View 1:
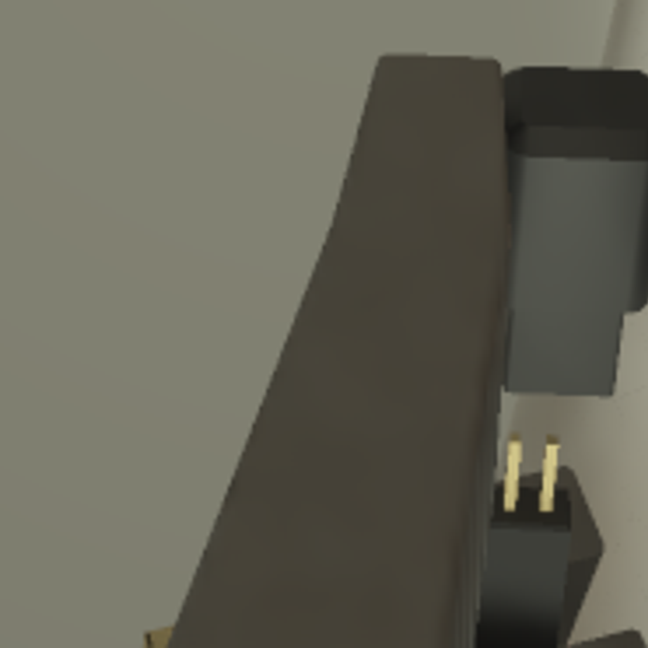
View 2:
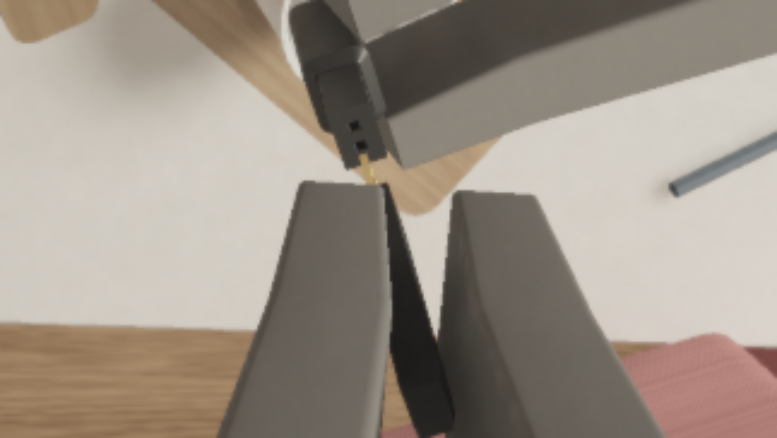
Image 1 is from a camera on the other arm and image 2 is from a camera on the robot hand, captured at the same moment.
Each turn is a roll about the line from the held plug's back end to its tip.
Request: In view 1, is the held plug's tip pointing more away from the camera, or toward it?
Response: Toward
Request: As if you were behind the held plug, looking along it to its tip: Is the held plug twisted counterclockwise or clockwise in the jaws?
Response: Counterclockwise
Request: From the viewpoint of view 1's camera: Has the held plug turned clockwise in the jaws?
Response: Yes
